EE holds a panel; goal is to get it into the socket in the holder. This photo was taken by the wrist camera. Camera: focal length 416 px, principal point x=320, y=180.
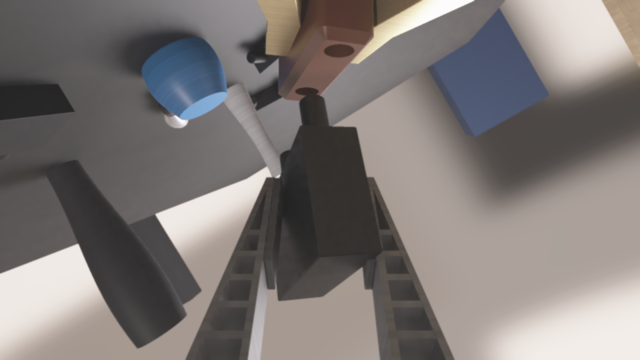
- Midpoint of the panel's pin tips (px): x=299, y=130
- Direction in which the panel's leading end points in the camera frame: [-0.14, -0.90, 0.42]
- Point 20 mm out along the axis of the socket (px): x=321, y=136
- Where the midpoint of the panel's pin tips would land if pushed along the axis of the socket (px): x=300, y=92
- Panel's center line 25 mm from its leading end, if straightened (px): x=299, y=202

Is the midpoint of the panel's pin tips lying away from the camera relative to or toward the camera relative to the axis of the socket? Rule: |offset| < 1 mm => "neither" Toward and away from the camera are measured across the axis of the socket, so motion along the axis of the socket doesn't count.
Away

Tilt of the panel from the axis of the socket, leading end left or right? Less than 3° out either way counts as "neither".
Left

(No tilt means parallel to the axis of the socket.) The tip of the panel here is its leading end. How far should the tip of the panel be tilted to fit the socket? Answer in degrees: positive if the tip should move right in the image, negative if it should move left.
+8°

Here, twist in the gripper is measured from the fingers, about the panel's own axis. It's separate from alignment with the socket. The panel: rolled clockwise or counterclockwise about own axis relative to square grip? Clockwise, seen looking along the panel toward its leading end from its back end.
Clockwise

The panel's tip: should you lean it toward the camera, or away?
toward

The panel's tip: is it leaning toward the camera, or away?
away
